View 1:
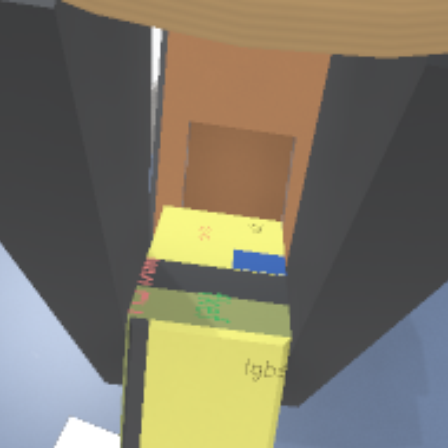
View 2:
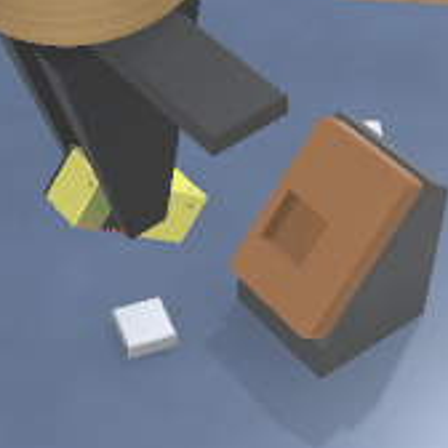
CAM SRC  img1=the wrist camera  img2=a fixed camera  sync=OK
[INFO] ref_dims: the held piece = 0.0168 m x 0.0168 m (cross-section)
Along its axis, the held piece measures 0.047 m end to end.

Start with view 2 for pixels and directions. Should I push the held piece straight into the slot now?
Yes. It's lined up and straight, so slide it straight in.
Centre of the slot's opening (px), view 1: (236, 185)
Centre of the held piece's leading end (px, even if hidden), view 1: (216, 271)
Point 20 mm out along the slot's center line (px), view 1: (234, 209)
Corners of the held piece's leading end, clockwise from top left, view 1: (169, 210), (276, 224), (261, 328), (160, 314)
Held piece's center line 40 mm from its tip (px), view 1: (203, 378)
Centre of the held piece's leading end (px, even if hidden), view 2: (179, 205)
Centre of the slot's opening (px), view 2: (293, 230)
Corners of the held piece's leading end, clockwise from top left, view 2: (177, 171), (206, 198), (182, 239), (153, 211)
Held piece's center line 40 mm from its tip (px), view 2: (88, 188)
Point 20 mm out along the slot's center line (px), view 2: (259, 224)
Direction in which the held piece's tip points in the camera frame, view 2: [0.60, 0.17, 0.78]
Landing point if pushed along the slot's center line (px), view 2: (290, 225)
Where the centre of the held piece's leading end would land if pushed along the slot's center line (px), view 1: (227, 180)
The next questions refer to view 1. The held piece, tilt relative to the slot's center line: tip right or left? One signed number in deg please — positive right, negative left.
0
